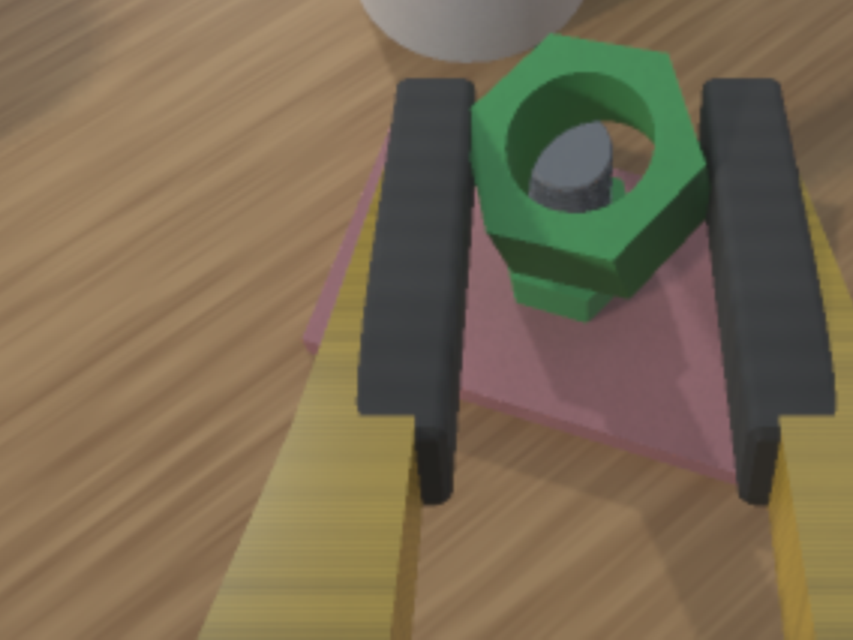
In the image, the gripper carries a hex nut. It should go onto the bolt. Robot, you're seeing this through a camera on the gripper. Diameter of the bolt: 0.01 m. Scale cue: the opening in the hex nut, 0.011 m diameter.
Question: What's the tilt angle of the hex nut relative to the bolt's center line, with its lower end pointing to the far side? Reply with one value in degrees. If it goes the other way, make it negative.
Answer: 1

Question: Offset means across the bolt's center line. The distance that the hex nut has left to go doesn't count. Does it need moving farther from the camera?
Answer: Yes.

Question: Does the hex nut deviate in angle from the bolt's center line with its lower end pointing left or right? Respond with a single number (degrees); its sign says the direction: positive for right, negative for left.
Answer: 10

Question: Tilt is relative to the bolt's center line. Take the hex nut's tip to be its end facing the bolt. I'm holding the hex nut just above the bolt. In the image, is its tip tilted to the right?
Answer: Yes

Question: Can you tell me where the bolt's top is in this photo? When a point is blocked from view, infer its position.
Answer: [568, 147]

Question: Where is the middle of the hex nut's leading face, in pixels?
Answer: [598, 186]

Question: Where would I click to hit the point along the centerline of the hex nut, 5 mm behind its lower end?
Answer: [587, 160]

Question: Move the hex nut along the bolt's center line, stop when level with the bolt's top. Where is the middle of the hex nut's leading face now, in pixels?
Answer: [592, 331]

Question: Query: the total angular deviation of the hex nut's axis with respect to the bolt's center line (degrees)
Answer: 10 deg
